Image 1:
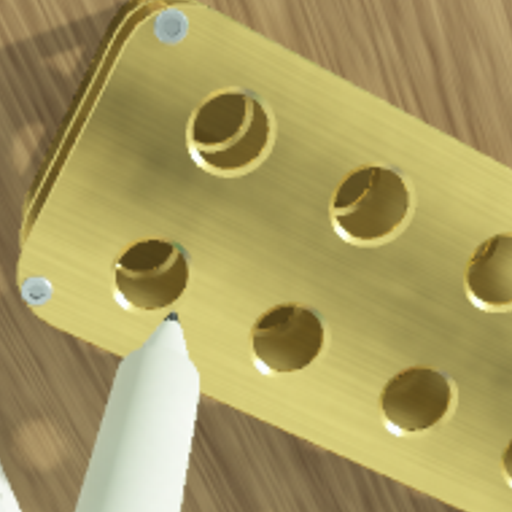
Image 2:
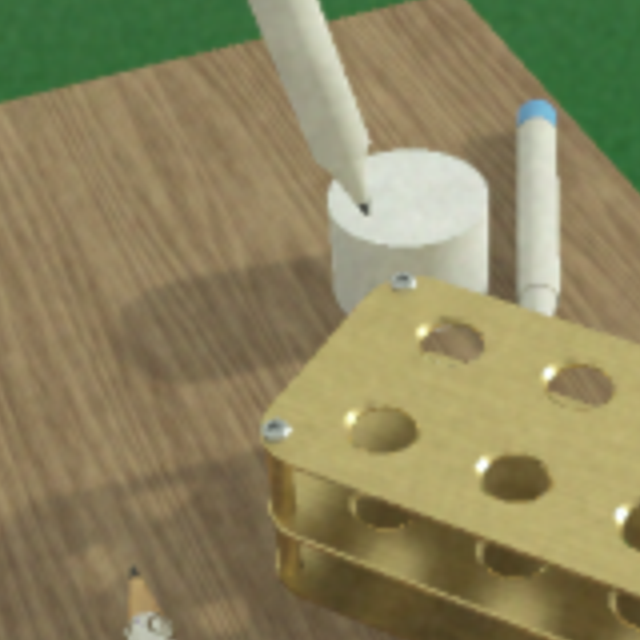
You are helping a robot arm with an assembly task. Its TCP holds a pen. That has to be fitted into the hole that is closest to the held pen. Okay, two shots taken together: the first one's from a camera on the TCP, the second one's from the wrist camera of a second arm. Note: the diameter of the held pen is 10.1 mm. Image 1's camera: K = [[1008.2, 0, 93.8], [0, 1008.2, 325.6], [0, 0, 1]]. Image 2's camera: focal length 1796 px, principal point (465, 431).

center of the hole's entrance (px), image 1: (152, 276)
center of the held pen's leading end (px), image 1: (173, 314)
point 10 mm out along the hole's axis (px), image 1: (158, 295)
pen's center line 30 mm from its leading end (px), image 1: (142, 447)
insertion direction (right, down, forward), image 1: [-0.04, -0.37, 0.93]
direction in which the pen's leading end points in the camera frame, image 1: [0.18, -0.49, 0.85]
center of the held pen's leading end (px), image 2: (367, 214)
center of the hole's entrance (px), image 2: (383, 426)
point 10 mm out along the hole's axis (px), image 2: (381, 388)
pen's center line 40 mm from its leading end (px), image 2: (300, 45)
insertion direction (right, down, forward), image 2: [0.01, 0.72, 0.69]
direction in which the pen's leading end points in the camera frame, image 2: [0.23, 0.60, 0.77]
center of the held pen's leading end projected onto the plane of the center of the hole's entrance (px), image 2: (377, 393)
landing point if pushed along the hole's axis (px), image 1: (144, 225)
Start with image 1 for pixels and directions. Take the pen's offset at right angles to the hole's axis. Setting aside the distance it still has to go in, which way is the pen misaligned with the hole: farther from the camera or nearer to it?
Nearer
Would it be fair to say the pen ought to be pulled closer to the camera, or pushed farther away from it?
pushed
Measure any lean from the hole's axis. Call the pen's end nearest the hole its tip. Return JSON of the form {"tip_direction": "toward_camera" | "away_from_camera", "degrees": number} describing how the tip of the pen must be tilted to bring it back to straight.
{"tip_direction": "away_from_camera", "degrees": 4.1}
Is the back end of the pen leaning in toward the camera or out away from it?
away
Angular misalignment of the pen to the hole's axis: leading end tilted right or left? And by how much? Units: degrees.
right, 14.6°
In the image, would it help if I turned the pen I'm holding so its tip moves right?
No
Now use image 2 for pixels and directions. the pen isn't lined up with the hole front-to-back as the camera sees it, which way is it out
back, away from the camera
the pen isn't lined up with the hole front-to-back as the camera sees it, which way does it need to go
forward, toward the camera
